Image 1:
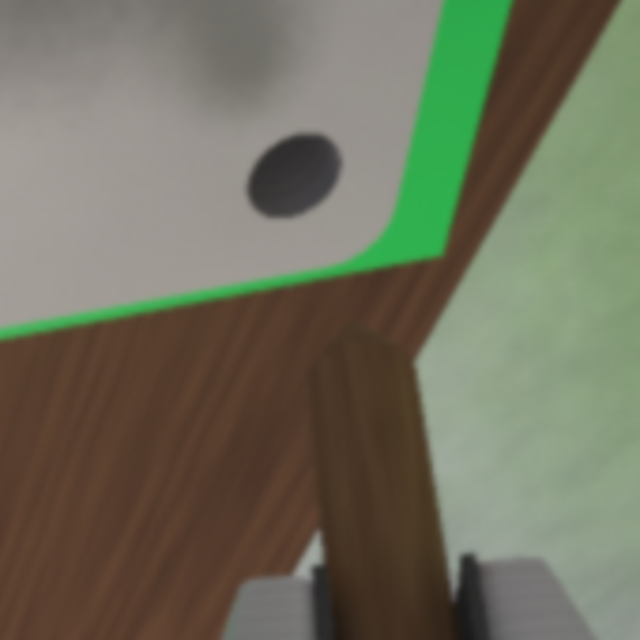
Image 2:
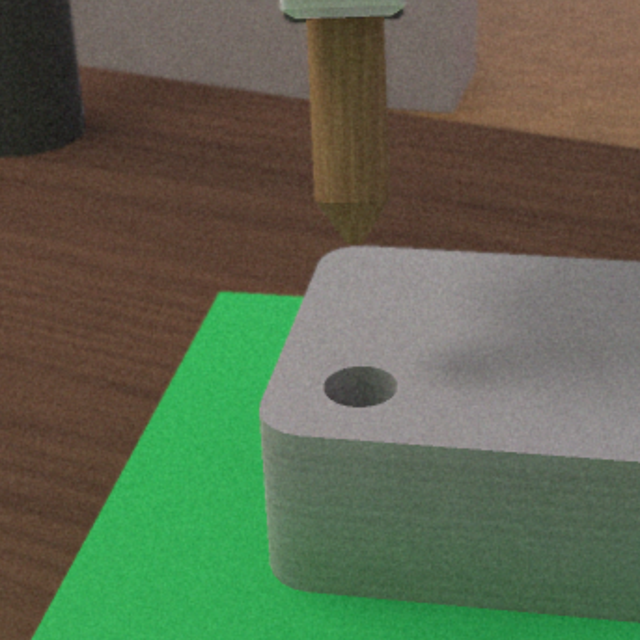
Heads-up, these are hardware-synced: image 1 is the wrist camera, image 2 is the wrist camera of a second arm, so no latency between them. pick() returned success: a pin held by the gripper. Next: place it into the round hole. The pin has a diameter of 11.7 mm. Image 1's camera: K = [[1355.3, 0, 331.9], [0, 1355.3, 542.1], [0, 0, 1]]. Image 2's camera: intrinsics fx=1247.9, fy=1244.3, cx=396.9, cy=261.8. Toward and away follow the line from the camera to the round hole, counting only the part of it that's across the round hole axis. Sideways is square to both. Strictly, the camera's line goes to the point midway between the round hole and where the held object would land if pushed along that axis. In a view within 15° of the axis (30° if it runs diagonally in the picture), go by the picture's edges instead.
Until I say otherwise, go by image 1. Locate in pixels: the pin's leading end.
(354, 328)
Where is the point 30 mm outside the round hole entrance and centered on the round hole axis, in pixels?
(409, 355)
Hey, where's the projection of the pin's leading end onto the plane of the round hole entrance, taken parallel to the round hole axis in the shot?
(267, 188)
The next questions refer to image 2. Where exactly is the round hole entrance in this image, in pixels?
(360, 386)
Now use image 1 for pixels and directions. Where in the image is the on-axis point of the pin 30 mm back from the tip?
(385, 569)
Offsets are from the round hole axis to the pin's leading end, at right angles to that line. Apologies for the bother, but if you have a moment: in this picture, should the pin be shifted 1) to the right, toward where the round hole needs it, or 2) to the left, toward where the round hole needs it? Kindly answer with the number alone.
1
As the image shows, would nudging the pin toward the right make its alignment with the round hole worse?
No
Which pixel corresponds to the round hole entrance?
(294, 177)
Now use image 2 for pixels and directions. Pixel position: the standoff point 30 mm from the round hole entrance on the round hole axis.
(356, 218)
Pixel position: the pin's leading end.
(355, 243)
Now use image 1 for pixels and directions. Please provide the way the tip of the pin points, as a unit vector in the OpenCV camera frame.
[-0.09, -0.84, 0.54]
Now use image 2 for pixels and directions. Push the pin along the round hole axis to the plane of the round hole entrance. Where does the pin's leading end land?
(358, 374)
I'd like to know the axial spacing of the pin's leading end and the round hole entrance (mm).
24.0 mm
